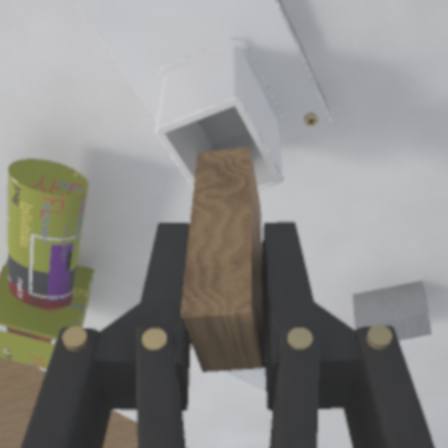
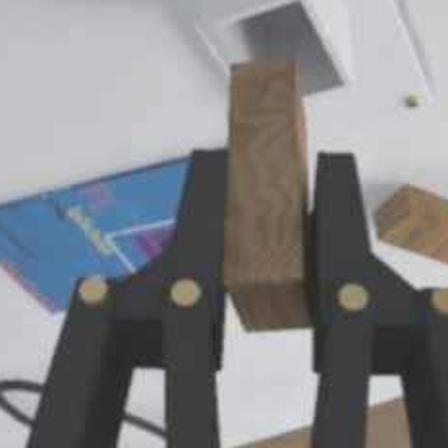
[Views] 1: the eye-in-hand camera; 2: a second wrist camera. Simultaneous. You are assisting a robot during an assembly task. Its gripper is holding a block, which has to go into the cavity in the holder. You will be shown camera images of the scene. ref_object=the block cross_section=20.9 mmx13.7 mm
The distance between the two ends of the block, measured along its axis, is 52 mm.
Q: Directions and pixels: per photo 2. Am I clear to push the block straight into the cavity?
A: Not yet. Twist the block 15° counterclockwise, as seen from its rear end. Then guide it straight in.
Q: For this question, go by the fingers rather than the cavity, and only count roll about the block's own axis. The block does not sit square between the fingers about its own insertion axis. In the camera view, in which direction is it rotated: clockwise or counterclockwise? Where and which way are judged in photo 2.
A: Counterclockwise
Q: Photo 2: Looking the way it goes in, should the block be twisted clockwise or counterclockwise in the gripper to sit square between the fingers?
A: It should be twisted clockwise in the gripper.
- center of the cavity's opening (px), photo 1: (221, 157)
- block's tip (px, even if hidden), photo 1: (230, 180)
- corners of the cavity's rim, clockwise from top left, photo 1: (164, 133), (234, 105), (275, 179), (209, 202)
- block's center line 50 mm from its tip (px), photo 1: (225, 335)
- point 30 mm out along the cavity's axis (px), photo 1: (220, 235)
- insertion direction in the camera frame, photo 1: [0.02, -0.68, 0.74]
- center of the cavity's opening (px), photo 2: (280, 57)
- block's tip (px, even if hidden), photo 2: (269, 91)
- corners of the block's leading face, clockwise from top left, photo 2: (232, 63), (292, 56), (303, 117), (249, 123)
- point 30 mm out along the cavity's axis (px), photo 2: (280, 158)
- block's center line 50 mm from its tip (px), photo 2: (271, 297)
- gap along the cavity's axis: 10.5 mm
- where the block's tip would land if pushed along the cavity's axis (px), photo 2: (270, 59)
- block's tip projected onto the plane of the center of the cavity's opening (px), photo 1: (230, 155)
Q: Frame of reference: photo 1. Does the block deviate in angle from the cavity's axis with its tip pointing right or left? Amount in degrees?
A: right, 1°
